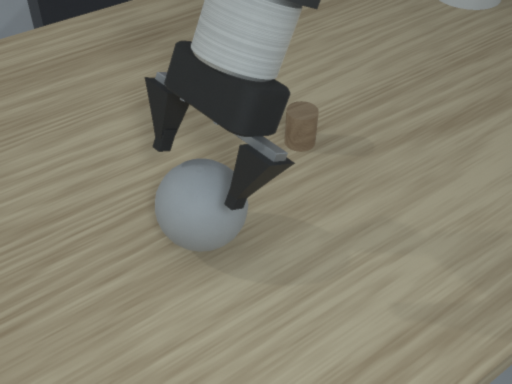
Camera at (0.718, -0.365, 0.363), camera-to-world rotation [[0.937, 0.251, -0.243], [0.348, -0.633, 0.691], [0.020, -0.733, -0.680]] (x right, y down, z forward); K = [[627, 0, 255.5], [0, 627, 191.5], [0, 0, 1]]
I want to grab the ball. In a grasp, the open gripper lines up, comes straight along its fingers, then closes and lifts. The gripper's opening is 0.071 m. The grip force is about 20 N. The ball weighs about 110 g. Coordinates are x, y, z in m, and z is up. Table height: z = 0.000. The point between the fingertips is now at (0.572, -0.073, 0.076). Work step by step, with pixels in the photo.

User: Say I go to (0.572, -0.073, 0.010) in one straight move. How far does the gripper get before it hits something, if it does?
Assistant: Path of the gripper's tip: (195, 176) to (199, 240)
Height above the table: 0.076 m to 0.010 m
After 0.018 m, a finger hits the ball at (172, 169).
Answer: About 0.018 m
